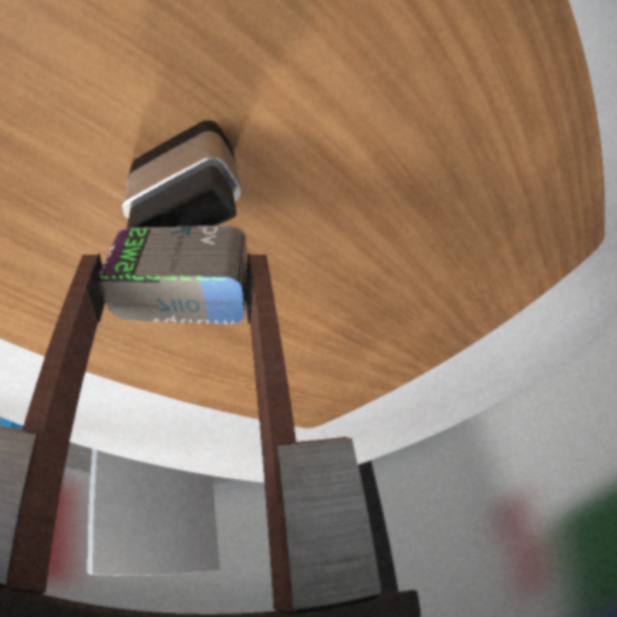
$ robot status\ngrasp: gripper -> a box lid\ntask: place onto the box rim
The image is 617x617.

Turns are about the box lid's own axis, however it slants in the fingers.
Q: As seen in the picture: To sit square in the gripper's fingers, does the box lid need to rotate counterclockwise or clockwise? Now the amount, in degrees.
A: 7° clockwise
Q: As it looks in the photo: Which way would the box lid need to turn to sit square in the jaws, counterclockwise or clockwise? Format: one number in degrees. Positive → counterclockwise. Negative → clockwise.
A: -7
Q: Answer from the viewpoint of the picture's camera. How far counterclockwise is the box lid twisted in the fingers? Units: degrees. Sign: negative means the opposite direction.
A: 7
